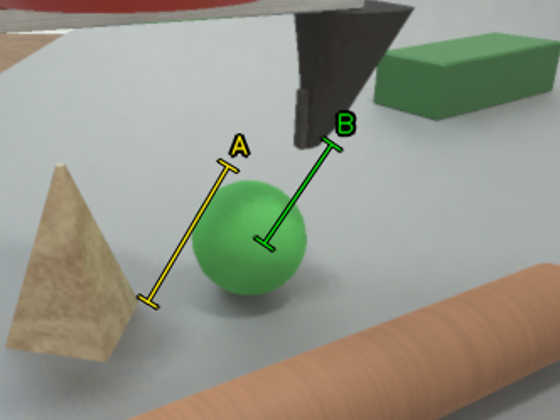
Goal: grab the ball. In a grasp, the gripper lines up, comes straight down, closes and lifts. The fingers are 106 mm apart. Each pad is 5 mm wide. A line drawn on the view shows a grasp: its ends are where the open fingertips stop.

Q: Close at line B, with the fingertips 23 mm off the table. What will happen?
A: A finger hits the ball on the way in.
